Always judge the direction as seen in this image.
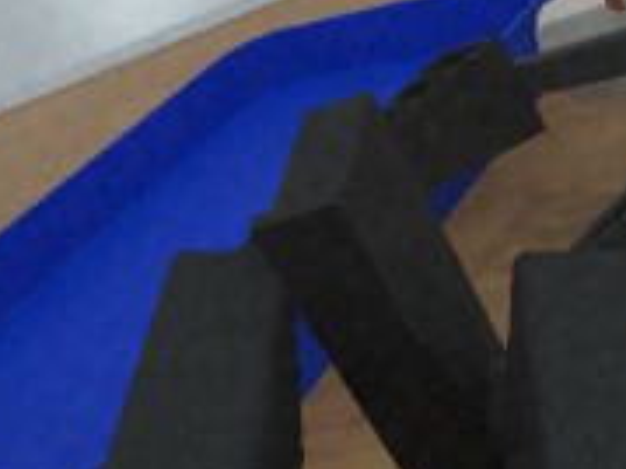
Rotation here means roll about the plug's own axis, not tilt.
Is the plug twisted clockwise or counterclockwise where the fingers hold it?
Counterclockwise
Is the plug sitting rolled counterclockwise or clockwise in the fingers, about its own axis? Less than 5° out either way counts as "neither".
Counterclockwise
